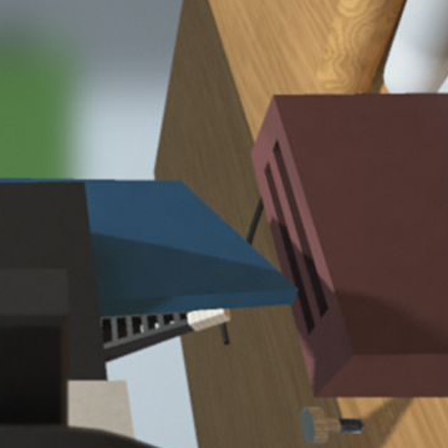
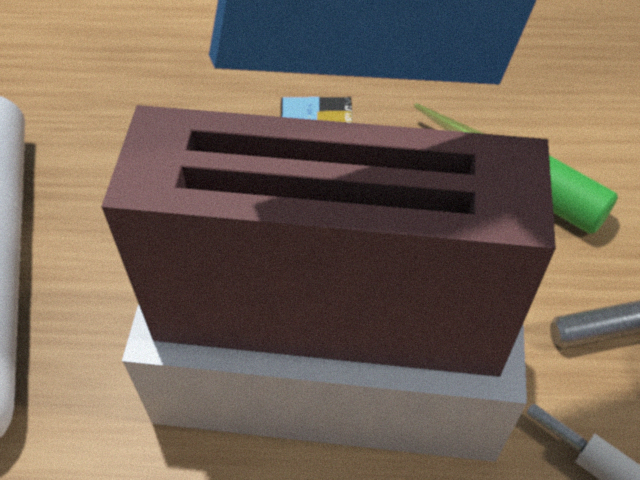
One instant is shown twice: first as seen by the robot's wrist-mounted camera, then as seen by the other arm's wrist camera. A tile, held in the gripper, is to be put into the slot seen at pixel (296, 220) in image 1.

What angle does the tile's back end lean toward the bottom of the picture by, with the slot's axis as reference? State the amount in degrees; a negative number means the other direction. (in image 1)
0
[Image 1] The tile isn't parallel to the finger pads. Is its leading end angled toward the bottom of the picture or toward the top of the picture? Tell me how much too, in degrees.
down, 10°
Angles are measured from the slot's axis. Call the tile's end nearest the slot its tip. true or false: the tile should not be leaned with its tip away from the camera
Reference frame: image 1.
true
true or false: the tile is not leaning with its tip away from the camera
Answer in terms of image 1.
false
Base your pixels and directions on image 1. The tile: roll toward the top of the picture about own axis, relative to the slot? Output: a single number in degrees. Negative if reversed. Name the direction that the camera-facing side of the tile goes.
24
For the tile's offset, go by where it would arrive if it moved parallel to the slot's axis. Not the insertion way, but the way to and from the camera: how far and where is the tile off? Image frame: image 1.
5.1 mm too close to the camera
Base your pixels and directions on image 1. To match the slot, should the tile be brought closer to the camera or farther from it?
Farther
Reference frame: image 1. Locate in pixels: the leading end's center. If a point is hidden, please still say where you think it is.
[229, 234]
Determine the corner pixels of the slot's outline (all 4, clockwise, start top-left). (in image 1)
[276, 138], [327, 308], [320, 318], [271, 150]
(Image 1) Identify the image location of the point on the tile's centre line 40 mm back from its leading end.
[98, 237]
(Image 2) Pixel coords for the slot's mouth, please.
[329, 151]
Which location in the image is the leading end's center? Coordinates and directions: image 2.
[364, 71]
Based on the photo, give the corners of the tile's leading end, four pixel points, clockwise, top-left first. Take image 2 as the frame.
[208, 55], [488, 73], [499, 85], [214, 69]
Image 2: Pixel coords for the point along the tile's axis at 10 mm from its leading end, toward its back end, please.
[379, 21]
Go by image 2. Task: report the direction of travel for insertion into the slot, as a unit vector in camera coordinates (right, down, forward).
[0.00, 0.57, 0.82]
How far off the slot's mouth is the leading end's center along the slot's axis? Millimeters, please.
20.5 mm
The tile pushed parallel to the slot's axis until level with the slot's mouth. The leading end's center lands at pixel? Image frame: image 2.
[359, 146]
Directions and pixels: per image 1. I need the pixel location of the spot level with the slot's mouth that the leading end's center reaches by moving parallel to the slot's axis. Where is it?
[304, 233]
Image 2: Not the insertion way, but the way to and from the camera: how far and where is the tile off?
1.6 mm too far from the camera
